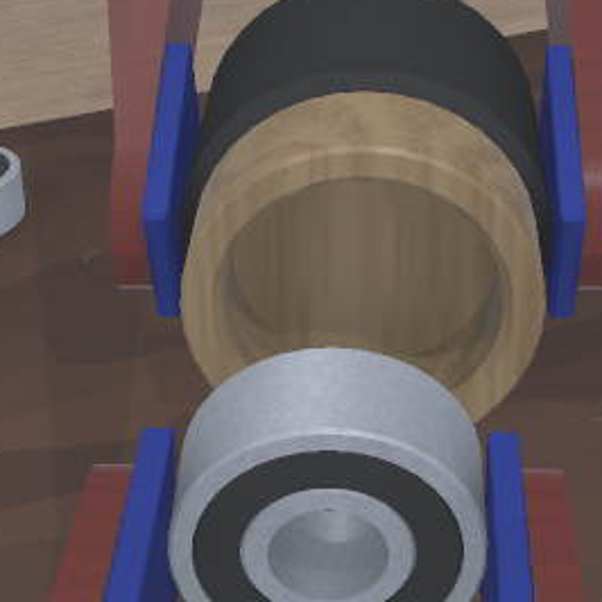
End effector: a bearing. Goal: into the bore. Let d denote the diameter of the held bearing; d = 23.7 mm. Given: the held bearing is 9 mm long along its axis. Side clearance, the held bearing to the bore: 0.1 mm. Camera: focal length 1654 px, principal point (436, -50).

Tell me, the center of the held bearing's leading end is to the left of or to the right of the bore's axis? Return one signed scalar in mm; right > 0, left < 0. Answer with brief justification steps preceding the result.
Leading end at (331, 467), bore at (362, 309)
Gap along the axis ≈ 12.4 mm
Pushed straight in, it lands at (338, 372)
Its miss has a component of 21.4 px left
Scale that way ≈ 11.75 px/mm
Offset = 21.4 / 11.75 = 1.8 mm
Final answer: -1.8
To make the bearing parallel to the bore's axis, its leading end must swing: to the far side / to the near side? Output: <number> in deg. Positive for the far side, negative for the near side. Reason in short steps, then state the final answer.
Leading end at (331, 467)
10 mm back along its center line: (327, 564)
If it were straight, that would be at (326, 557)
The difference has a component of 6.7 px to the far side
At about 10.78 px/mm, that's 6.7 / 10.78 = 0.6 mm
Its back end leans asin(0.6 / 10) = 3° that way, so its leading end points to the near side
Final answer: 3
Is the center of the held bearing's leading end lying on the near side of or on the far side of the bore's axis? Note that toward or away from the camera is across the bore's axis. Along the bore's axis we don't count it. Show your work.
Leading end at (331, 467), bore at (362, 309)
Gap along the axis ≈ 12.4 mm
Pushed straight in, it lands at (338, 372)
Its miss has a component of 63.8 px to the far side
Scale that way ≈ 9.87 px/mm
Offset = 63.8 / 9.87 = 6.5 mm
Final answer: Far side
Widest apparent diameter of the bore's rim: 283 px
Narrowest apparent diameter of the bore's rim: 238 px
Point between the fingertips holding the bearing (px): (331, 508)
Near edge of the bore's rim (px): (370, 185)
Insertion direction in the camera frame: [-0.02, -0.37, 0.93]
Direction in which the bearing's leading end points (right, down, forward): [-0.03, -0.43, 0.90]
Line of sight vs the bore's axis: 34 degrees
